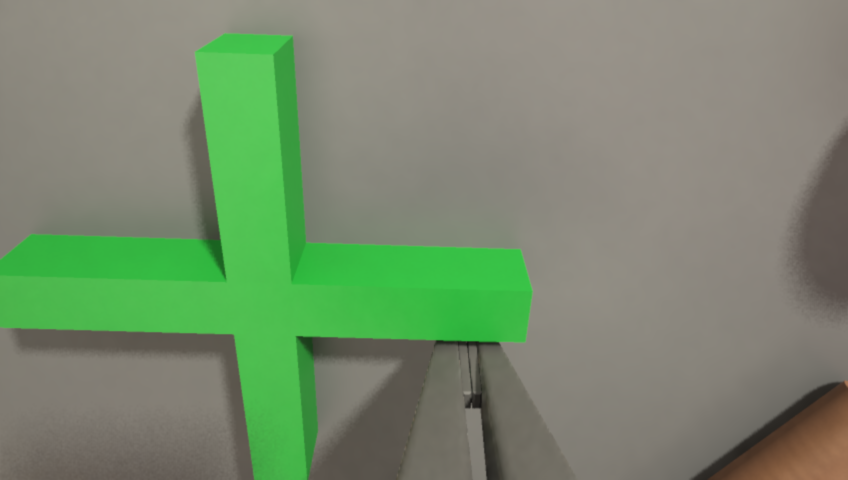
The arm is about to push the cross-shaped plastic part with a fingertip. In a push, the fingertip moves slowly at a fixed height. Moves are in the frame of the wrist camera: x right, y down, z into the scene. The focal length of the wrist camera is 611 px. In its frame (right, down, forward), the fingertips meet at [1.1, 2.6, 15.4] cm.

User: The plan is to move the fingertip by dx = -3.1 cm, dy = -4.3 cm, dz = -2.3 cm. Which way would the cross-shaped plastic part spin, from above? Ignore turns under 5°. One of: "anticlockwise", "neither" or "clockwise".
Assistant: anticlockwise

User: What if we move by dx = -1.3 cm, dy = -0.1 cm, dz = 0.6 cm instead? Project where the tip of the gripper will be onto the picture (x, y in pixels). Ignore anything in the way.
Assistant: [415, 334]
